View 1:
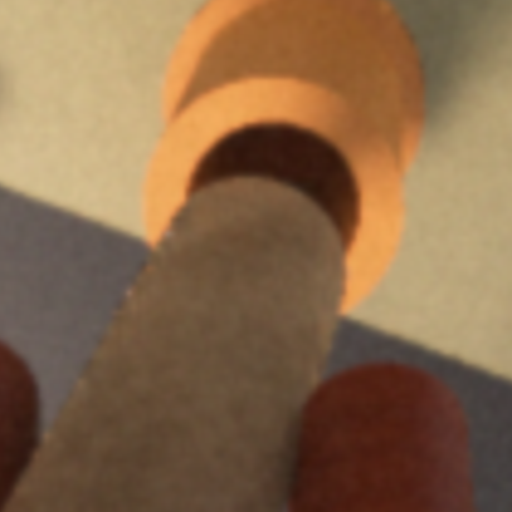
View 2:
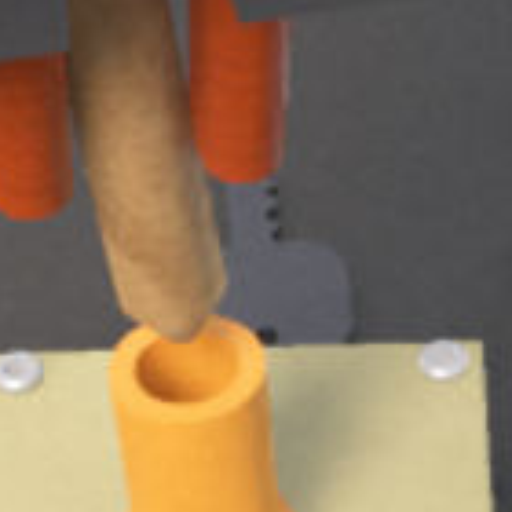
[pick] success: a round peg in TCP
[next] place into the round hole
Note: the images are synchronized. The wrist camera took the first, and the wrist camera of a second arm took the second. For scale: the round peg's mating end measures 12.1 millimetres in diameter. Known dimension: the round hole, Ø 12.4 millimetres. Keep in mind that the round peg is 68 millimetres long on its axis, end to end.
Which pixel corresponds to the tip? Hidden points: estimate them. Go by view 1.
(268, 231)
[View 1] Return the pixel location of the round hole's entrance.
(272, 208)
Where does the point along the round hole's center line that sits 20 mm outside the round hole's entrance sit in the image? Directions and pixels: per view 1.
(251, 306)
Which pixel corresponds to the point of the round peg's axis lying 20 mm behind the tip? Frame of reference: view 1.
(217, 351)
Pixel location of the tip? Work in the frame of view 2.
(182, 331)
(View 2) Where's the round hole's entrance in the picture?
(186, 366)
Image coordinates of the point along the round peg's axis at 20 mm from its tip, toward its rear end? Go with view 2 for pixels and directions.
(152, 204)
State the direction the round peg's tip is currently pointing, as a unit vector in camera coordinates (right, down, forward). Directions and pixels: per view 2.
[0.07, 0.65, 0.76]
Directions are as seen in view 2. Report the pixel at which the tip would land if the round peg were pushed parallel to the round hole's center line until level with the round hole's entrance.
(186, 366)
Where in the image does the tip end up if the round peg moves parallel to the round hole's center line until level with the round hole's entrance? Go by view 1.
(273, 207)
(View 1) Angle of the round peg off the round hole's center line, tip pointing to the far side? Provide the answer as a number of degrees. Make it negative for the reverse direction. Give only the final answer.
-3
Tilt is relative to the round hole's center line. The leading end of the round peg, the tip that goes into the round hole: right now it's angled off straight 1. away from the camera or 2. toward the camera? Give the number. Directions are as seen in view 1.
2
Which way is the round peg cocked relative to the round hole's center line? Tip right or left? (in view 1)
Right
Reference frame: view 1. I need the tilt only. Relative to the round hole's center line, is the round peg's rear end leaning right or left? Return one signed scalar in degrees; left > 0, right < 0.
4
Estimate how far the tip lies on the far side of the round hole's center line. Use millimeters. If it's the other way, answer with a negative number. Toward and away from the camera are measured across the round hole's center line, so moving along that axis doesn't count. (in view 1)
-0.1
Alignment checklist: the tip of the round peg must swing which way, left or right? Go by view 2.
left
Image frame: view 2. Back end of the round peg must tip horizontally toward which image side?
Right
